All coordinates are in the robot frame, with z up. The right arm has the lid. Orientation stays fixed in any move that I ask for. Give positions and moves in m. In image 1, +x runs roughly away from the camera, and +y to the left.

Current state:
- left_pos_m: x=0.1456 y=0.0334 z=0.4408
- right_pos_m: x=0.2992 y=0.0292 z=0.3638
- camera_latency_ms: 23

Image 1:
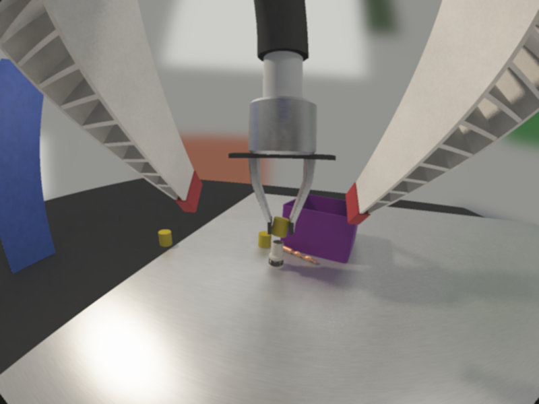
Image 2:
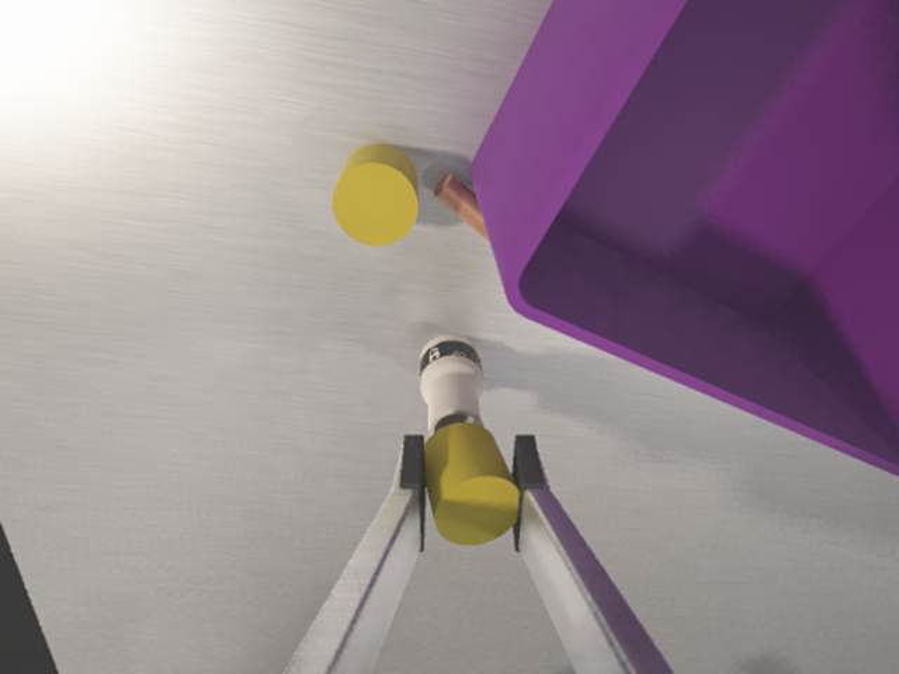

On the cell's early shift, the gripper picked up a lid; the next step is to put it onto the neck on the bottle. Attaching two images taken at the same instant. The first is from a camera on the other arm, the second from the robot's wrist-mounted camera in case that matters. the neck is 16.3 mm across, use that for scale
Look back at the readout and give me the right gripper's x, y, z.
x=0.2992 y=0.0292 z=0.3638

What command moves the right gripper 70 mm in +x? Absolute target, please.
x=0.3692 y=0.0292 z=0.3638
